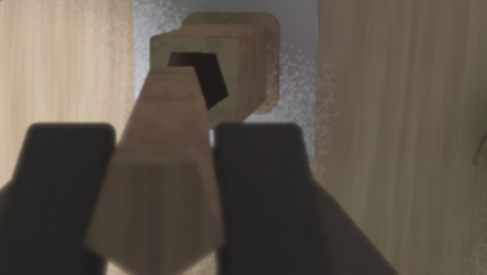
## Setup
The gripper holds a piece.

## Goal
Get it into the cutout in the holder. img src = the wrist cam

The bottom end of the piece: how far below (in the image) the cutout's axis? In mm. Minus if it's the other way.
0.3
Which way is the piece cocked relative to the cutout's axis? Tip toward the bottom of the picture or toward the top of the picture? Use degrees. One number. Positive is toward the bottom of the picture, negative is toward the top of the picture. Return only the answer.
0
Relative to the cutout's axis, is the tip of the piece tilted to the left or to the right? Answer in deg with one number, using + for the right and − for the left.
-10
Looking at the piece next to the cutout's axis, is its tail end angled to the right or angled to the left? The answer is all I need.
Right
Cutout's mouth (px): (193, 83)
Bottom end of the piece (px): (172, 96)
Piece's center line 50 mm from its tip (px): (164, 146)
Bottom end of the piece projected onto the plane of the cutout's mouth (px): (191, 85)
